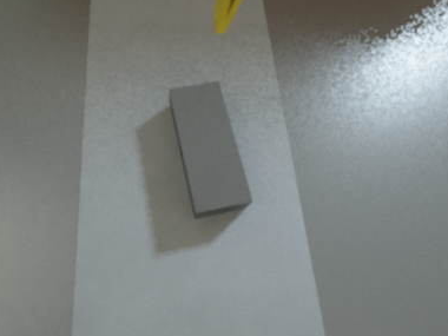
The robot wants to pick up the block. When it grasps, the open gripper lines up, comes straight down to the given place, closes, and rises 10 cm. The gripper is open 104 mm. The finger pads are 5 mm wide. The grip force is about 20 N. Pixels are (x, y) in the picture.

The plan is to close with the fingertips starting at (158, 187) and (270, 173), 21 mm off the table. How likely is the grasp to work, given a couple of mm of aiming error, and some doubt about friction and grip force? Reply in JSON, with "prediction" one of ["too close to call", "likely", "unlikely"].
{"prediction": "likely"}
